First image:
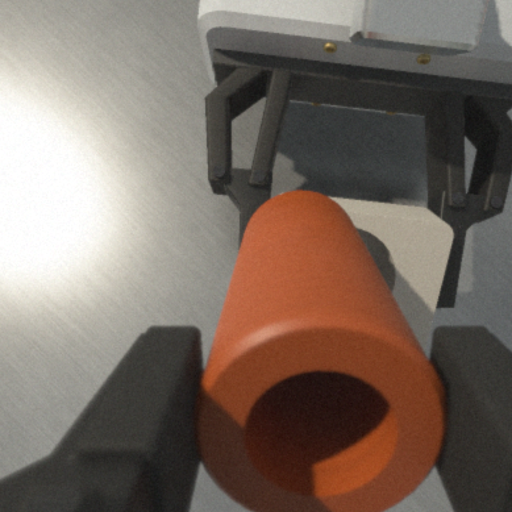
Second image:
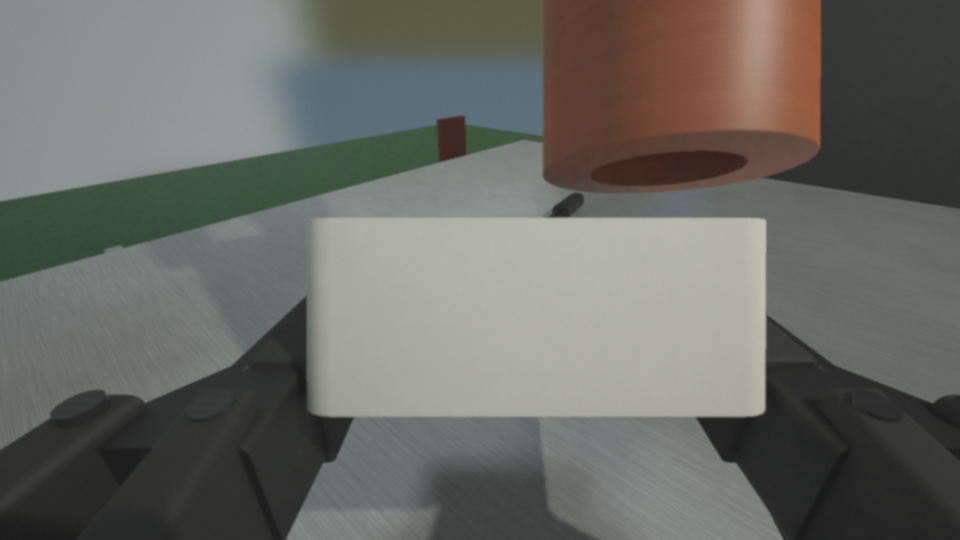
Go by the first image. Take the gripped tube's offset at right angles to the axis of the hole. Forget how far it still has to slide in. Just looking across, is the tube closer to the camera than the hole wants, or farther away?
closer
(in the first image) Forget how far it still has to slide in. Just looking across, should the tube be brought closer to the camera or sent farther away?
farther away
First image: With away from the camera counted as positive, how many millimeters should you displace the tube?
17.3 mm
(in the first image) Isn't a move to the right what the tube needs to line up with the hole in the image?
Yes
